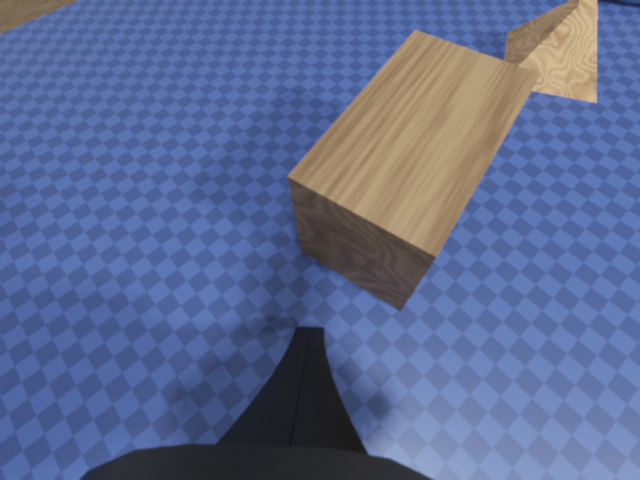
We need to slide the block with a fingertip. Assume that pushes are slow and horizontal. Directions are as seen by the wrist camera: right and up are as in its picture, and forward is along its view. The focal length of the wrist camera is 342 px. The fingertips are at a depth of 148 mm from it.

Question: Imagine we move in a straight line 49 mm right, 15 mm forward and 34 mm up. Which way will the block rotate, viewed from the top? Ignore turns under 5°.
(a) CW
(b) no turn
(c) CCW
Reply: c
